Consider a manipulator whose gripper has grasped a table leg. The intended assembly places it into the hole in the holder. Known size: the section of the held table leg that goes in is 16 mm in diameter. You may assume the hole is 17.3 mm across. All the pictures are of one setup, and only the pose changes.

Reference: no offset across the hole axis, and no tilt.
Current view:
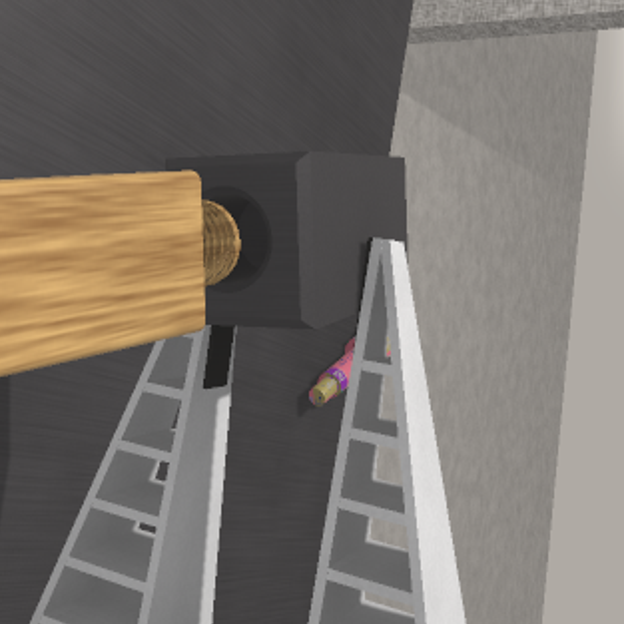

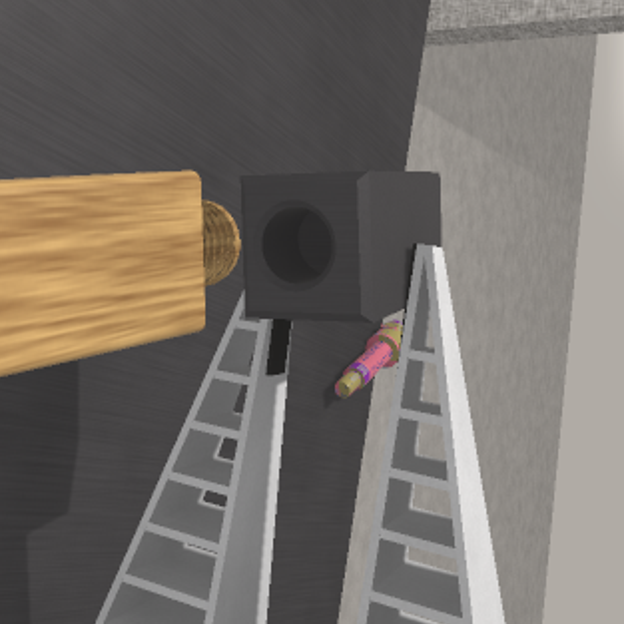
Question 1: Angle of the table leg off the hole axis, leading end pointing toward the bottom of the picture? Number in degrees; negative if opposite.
0

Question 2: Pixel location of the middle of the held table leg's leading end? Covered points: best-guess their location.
(204, 242)

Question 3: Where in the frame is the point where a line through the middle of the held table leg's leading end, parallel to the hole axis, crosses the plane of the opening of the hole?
(292, 230)

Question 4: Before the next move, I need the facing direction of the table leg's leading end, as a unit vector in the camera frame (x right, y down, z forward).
[0.42, -0.03, 0.91]

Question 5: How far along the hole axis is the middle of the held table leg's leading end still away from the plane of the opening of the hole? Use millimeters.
38.5 mm

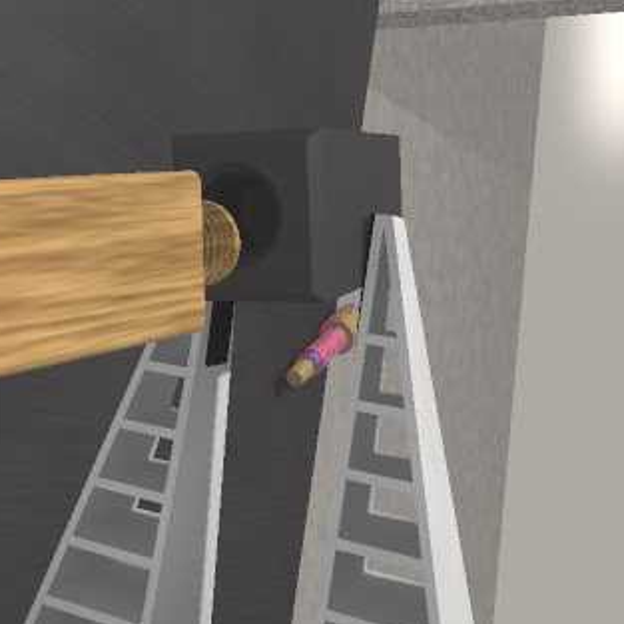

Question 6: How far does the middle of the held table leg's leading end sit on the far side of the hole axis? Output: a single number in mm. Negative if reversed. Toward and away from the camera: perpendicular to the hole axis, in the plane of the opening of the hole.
+2.2

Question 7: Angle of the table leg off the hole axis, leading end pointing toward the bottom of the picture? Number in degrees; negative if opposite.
+1

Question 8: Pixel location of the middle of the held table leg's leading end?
(204, 242)

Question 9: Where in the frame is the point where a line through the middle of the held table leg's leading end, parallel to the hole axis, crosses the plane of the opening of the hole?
(226, 238)

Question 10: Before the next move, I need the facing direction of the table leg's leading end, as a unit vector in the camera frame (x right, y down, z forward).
[0.42, -0.03, 0.91]

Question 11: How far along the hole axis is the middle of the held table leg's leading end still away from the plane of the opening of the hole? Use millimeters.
9.3 mm

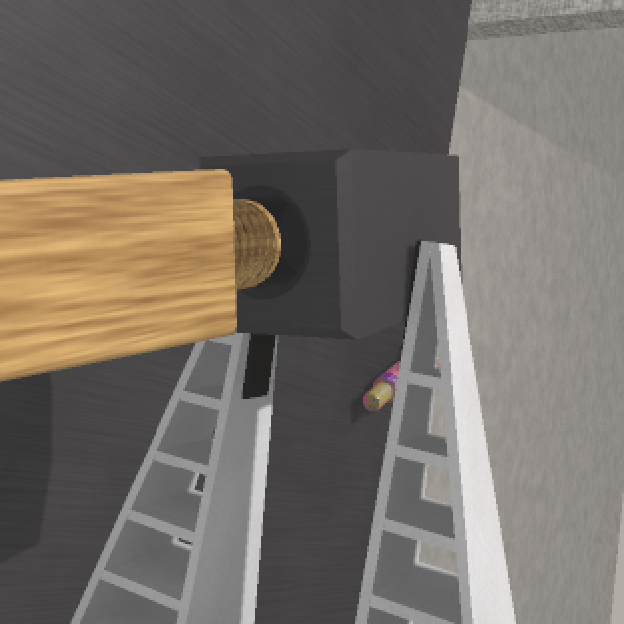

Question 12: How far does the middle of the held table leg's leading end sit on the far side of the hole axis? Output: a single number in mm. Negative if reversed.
+1.8

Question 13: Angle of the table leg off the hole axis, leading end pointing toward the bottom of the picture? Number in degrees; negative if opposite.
0

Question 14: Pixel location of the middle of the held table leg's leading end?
(245, 243)

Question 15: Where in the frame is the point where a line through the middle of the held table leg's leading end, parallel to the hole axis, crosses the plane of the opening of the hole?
(251, 242)

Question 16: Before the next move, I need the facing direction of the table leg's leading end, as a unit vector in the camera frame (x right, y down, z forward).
[0.52, -0.03, 0.85]

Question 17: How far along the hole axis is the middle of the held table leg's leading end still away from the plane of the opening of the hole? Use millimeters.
2.0 mm

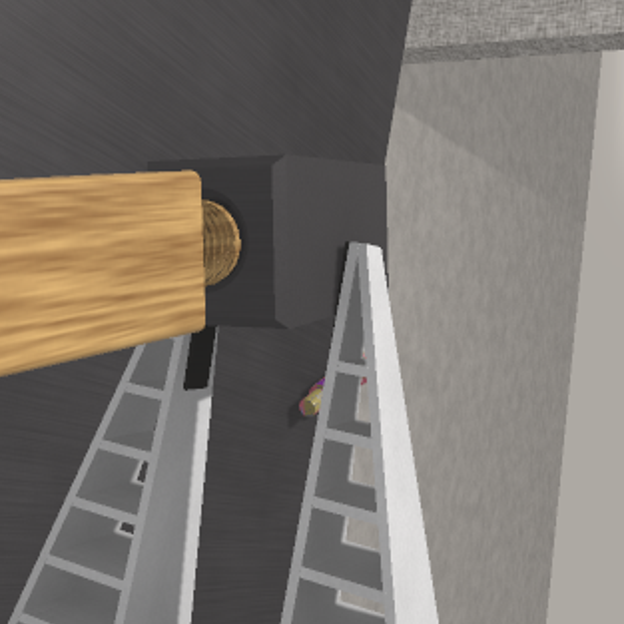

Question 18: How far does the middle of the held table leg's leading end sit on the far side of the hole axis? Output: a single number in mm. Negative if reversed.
-5.9

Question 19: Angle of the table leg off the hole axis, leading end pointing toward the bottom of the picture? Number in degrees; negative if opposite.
-1

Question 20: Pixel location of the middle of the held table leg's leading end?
(204, 242)

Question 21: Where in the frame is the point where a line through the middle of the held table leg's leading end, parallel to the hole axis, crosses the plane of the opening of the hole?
(228, 240)

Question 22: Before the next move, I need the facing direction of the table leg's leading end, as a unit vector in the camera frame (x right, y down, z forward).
[0.42, -0.03, 0.91]

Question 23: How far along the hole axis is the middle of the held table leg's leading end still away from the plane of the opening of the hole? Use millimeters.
9.1 mm
